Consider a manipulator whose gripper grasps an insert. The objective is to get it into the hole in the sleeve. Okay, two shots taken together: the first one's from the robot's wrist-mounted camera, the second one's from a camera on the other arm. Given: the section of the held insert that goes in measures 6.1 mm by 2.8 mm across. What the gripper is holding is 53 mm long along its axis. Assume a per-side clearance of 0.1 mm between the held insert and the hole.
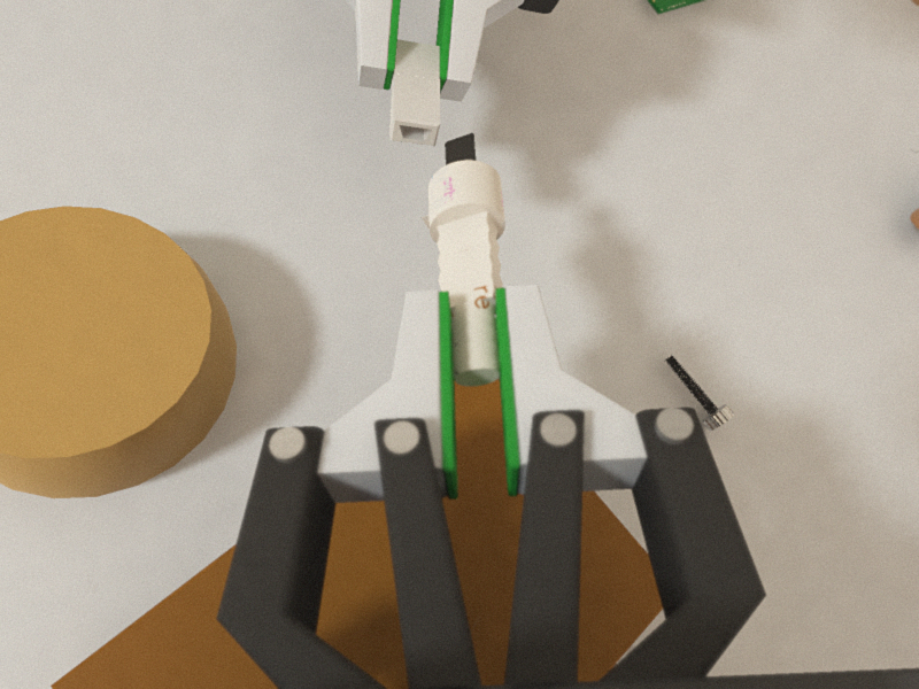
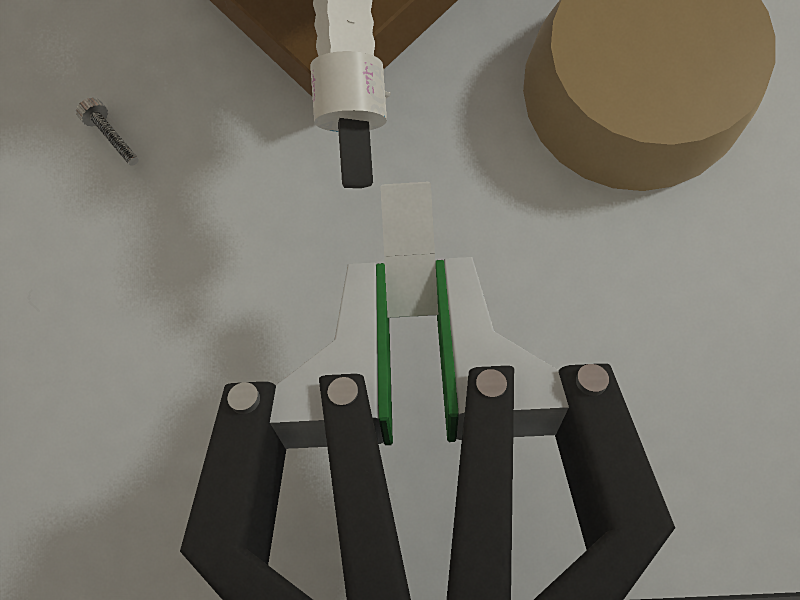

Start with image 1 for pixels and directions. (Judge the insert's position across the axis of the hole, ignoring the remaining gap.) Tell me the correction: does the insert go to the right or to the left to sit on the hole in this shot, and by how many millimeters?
To the left, 9.1 millimeters

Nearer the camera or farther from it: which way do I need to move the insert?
Nearer the camera.

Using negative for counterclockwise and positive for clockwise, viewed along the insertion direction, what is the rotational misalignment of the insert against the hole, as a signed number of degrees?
-34°

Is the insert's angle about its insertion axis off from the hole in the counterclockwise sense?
Yes.

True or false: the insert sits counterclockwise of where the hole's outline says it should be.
True.
